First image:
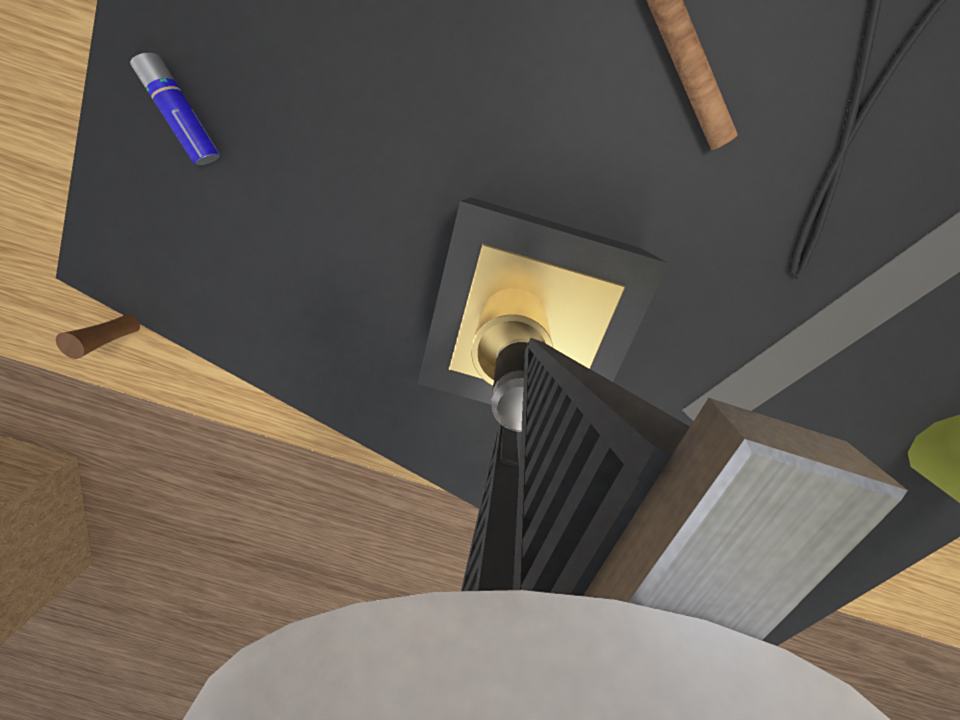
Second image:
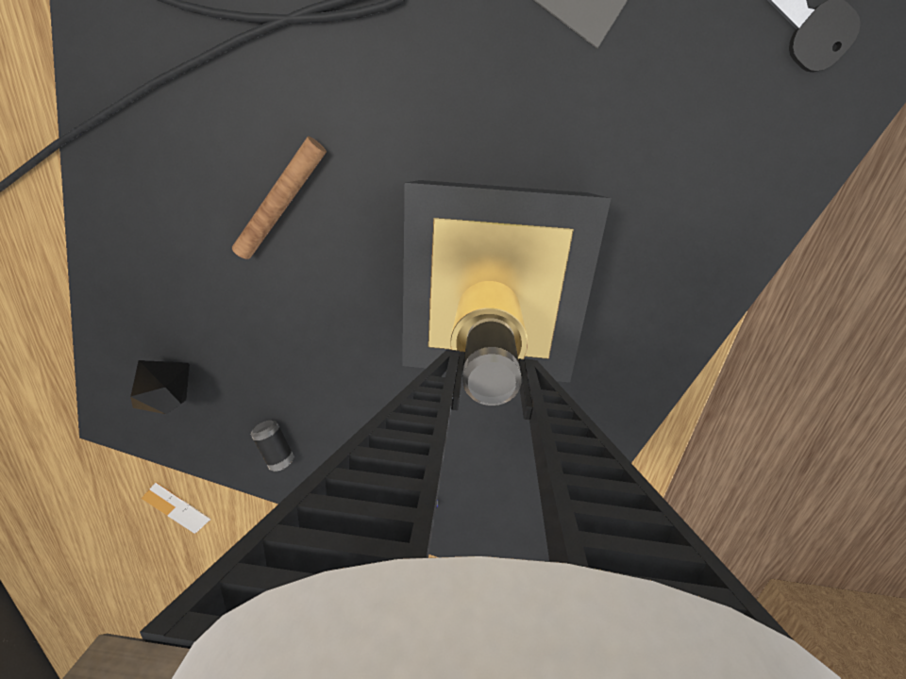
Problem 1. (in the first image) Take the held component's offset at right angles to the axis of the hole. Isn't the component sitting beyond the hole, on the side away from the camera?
Yes

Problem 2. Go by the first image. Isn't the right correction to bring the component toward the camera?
Yes

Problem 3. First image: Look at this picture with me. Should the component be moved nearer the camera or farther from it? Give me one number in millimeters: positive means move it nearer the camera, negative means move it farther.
+1.4 mm

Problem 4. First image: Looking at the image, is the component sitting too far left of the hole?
No

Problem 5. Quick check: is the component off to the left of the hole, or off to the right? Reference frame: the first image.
It's off to the right.
